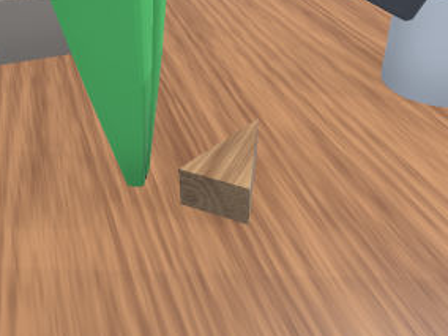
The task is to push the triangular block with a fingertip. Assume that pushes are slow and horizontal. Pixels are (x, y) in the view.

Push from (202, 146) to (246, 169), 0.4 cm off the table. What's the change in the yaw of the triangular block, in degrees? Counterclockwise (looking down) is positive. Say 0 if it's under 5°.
-38
